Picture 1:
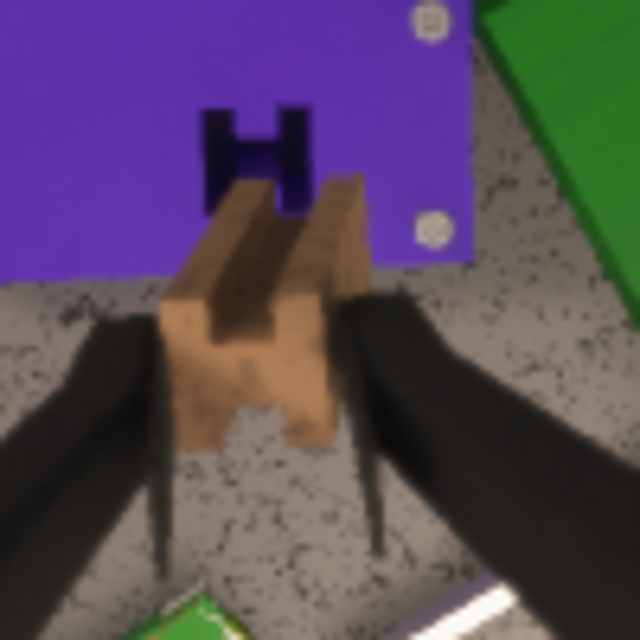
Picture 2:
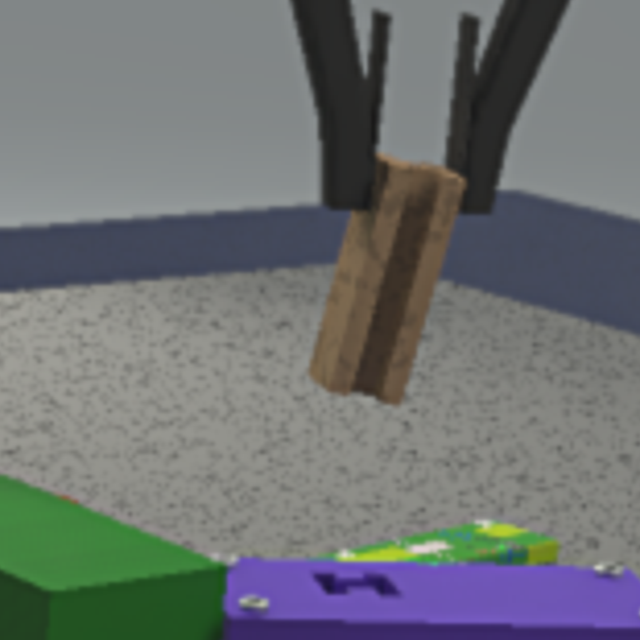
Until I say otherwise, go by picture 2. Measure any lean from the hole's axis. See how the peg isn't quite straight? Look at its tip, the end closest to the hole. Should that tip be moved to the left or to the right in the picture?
Right
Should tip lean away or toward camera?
away
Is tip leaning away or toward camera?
toward
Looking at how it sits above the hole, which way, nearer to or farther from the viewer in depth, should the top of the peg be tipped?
Toward the viewer
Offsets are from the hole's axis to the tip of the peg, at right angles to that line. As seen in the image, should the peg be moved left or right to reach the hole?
Right
